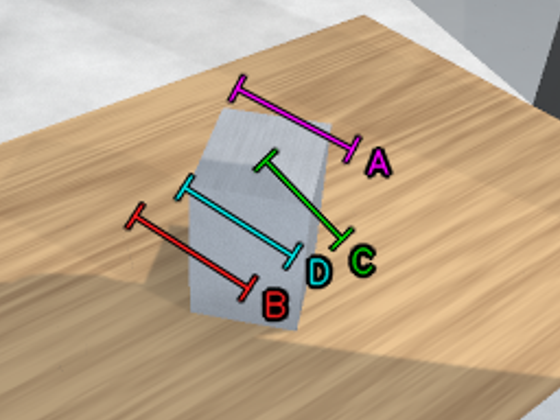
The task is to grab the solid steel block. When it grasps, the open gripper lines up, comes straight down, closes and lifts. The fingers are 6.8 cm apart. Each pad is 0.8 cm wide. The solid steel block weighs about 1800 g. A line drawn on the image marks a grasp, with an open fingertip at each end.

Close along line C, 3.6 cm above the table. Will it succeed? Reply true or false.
false
